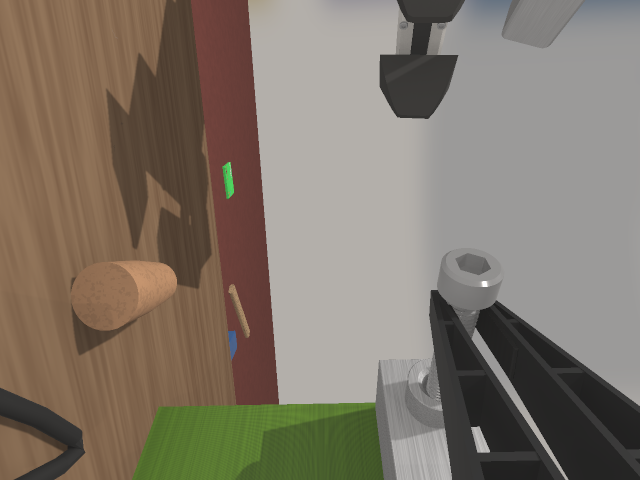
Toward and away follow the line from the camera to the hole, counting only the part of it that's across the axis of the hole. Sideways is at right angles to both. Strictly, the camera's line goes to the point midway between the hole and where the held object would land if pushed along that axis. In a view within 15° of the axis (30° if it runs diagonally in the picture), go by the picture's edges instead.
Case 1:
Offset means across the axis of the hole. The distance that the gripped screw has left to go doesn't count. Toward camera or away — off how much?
3.2 mm toward the camera.
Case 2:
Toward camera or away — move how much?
3.2 mm away from the camera.
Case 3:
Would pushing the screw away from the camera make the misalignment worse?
No
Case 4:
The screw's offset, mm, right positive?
1.8 mm
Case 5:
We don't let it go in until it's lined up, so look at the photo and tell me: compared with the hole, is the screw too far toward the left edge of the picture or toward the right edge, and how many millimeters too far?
Toward the right edge, 1.8 mm
